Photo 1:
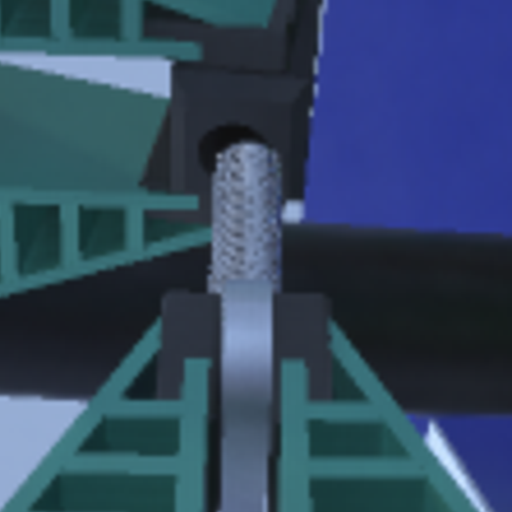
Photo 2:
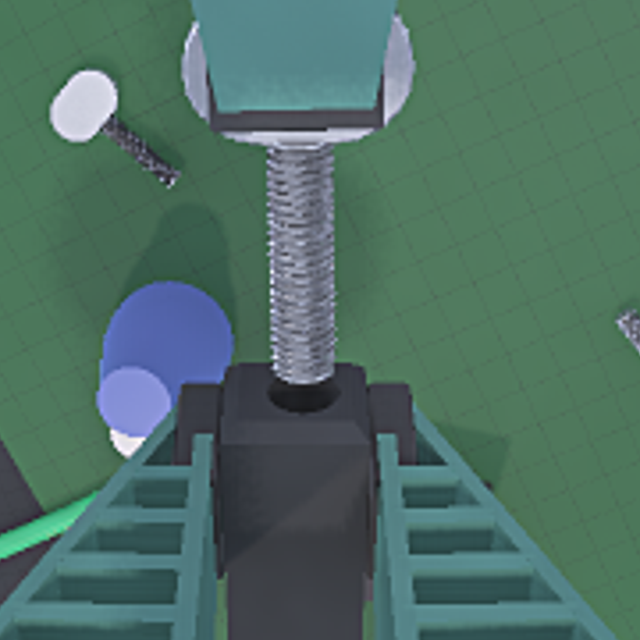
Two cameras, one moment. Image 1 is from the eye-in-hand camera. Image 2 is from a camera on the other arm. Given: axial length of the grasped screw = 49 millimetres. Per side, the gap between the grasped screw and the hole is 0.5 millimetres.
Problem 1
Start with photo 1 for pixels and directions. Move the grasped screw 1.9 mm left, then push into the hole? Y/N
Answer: No. Tilt the grasped screw's back end 4.1 deg left, pivoting on its tip. Then make that move, and slide it straight in.
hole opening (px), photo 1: [234, 154]
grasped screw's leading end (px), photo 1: [248, 167]
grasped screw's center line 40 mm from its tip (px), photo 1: [244, 401]
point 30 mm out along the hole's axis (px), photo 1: [209, 322]
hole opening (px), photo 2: [303, 392]
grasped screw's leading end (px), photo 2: [304, 369]
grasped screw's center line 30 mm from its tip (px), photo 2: [299, 143]
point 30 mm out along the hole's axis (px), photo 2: [304, 175]
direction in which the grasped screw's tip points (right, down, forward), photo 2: [0.02, 0.88, 0.47]
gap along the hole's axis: 2.3 mm
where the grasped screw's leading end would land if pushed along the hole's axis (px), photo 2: [304, 383]
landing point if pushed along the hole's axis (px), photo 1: [249, 156]

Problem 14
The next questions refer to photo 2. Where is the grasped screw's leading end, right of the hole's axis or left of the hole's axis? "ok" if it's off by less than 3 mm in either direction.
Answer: ok
